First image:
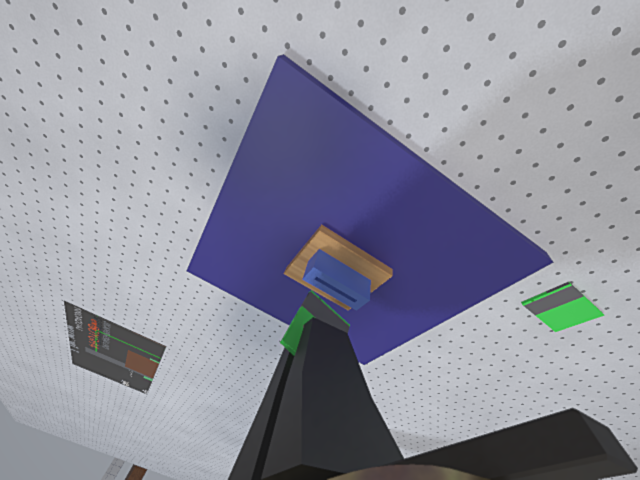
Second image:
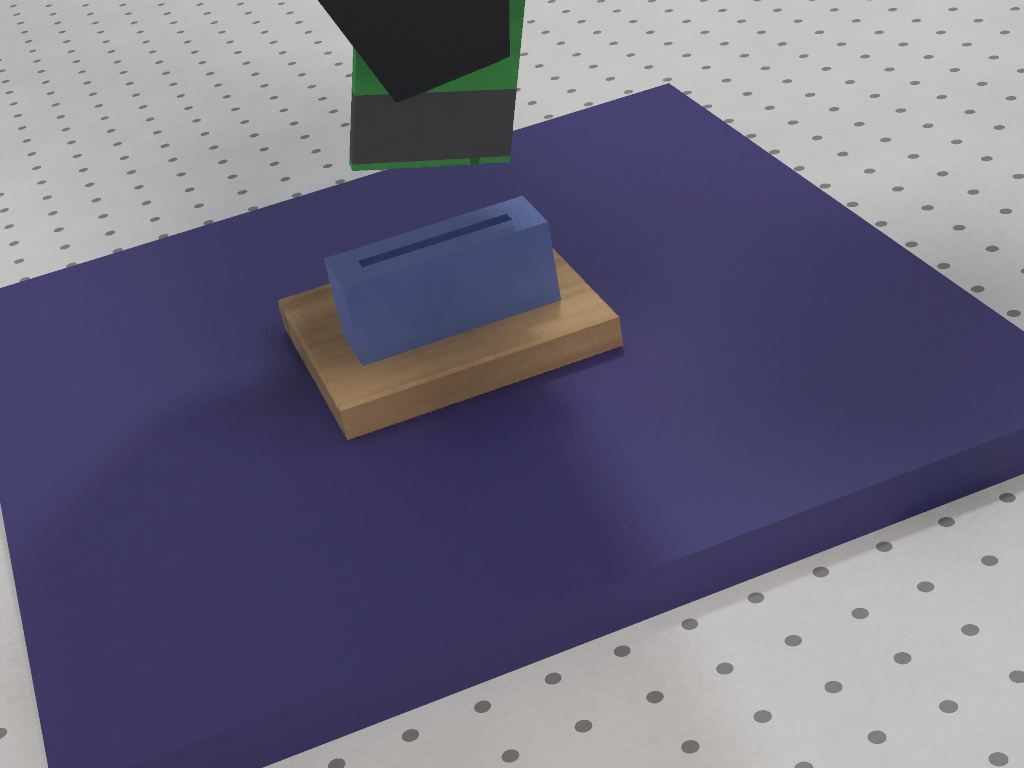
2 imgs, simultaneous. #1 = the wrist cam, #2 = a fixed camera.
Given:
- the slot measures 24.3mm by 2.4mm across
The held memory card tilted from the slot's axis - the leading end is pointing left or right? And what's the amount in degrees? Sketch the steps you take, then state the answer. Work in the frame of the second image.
Leading end at (430, 164)
10 mm back along its center line: (434, 102)
If it were straight, that would be at (417, 101)
The difference has a component of 16.4 px right
At about 6.9 px/mm, that's 16.4 / 6.9 = 2.4 mm
Its tail end leans asin(2.4 / 10) = 14° that way, so its leading end points left
Answer: left, 14°

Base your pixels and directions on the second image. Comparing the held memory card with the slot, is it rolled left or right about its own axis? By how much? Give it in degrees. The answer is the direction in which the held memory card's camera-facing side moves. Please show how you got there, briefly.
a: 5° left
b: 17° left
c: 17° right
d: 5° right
Across its leading end, its midline runs from (350, 168) to (507, 159)
Matched to the slot, that would run from (352, 171) to (505, 156)
So it's rolled about 5° left
Answer: a

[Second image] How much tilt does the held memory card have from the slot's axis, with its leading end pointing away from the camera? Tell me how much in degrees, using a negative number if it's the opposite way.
5

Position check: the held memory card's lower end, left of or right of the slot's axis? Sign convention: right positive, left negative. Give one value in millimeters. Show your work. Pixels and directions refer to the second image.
Leading end at (430, 164), slot at (435, 240)
Gap along the axis ≈ 12.3 mm
Pushed straight in, it lands at (445, 237)
Its miss has a component of 10.1 px right
Scale that way ≈ 6.57 px/mm
Offset = 10.1 / 6.57 = 1.5 mm
Answer: 1.5

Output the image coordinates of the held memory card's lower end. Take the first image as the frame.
(329, 308)

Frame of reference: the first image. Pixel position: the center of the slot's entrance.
(336, 289)

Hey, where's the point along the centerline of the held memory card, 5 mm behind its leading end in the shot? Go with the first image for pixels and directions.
(326, 315)

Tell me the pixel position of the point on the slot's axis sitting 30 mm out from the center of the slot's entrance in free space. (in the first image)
(325, 345)

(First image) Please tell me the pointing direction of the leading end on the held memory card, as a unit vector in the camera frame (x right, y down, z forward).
[0.29, -0.40, 0.87]

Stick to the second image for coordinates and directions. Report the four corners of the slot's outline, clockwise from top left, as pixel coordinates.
(358, 261), (506, 213), (512, 219), (362, 267)

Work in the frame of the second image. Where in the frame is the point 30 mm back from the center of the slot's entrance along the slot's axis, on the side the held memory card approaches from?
(396, 54)

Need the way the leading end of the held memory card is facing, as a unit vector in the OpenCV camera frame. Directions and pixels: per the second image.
[-0.09, 0.82, 0.57]

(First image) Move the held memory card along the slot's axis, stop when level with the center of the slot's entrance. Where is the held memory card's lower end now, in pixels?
(333, 288)
